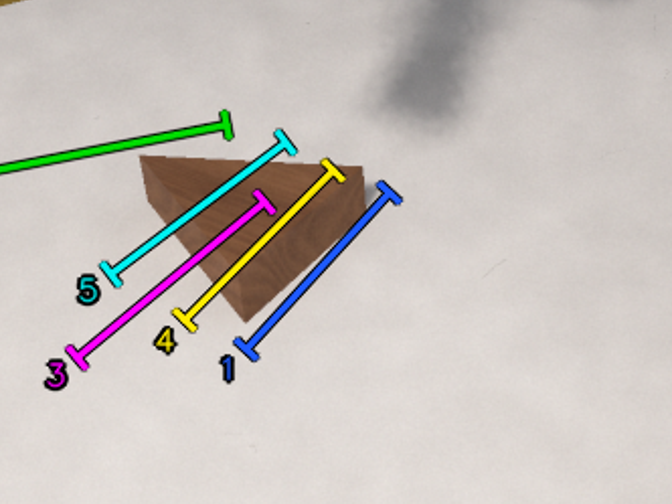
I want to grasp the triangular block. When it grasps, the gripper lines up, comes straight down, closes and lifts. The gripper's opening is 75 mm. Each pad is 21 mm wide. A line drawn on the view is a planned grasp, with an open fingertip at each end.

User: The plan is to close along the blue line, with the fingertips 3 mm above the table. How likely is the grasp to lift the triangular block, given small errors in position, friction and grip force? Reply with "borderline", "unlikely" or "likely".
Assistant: likely
